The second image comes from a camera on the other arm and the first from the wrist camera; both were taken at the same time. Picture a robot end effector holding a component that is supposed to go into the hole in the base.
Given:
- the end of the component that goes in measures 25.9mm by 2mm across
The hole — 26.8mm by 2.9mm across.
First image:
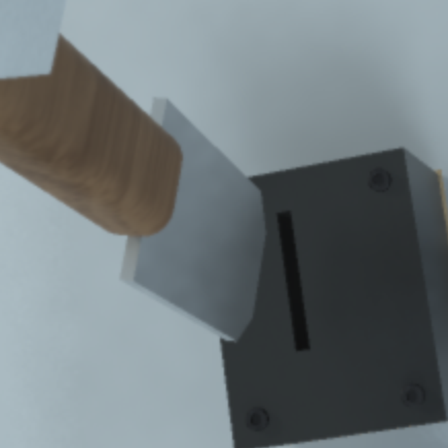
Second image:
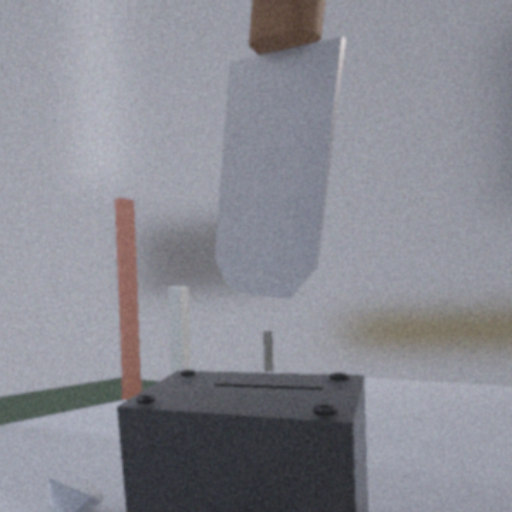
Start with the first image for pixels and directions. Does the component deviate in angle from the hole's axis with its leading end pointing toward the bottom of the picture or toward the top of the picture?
Down
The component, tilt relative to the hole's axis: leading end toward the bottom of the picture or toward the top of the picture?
Down
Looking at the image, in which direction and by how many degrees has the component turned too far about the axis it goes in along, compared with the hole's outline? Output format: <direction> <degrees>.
clockwise 15
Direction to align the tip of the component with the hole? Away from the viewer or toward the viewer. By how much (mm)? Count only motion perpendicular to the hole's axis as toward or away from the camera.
0.1 mm away
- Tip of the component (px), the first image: [256, 274]
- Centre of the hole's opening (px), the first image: [293, 280]
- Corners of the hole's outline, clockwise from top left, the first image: [276, 212], [290, 210], [310, 349], [295, 351]
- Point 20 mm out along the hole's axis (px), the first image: [262, 274]
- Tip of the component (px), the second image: [259, 294]
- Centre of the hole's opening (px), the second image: [265, 386]
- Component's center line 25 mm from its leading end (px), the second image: [269, 192]
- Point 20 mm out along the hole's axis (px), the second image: [261, 309]
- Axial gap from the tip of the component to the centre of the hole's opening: 23.8 mm
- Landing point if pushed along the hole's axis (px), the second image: [264, 386]
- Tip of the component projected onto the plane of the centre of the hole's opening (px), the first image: [293, 281]
